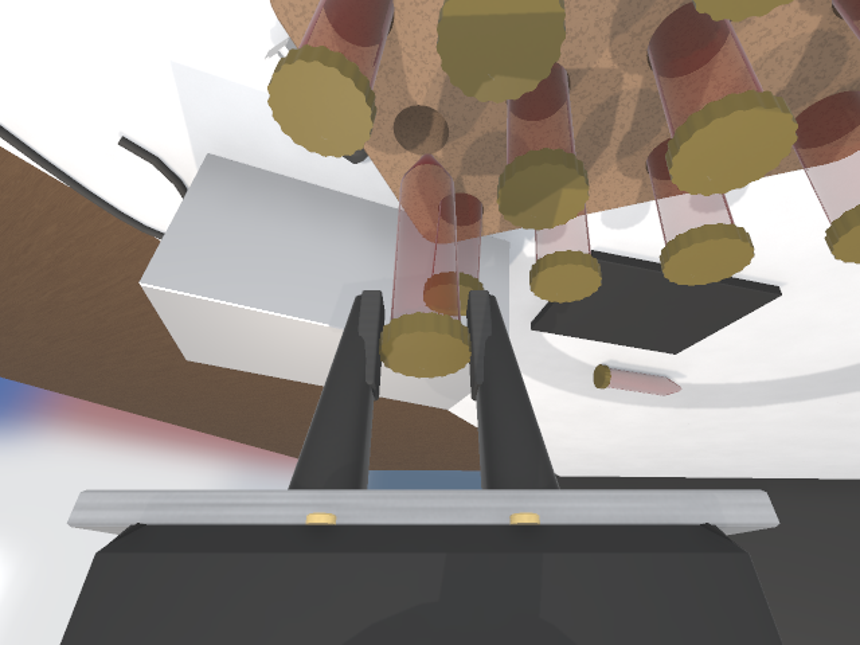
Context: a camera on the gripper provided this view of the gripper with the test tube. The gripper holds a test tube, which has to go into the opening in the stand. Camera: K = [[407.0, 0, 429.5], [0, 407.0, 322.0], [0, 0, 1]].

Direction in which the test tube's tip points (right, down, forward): [0.00, -0.82, 0.57]

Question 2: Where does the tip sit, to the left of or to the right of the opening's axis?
Right

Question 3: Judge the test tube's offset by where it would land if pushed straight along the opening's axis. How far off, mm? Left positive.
-3.8 mm
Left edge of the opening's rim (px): [393, 126]

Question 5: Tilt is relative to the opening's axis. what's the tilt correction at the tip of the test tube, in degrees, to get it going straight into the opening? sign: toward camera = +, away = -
+7°

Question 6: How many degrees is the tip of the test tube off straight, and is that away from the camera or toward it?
7°, away from the camera
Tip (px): [427, 159]

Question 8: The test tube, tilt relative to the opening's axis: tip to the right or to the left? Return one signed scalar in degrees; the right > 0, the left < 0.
-4

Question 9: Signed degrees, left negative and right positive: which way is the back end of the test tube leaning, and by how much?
+4°
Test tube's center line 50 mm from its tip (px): [426, 262]
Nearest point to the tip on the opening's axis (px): [419, 139]

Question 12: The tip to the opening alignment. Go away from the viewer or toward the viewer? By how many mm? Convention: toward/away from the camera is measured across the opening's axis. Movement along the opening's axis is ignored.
Toward, 7.3 mm

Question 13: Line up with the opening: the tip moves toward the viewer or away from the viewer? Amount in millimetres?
Toward, 7.3 mm
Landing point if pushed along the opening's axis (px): [428, 151]
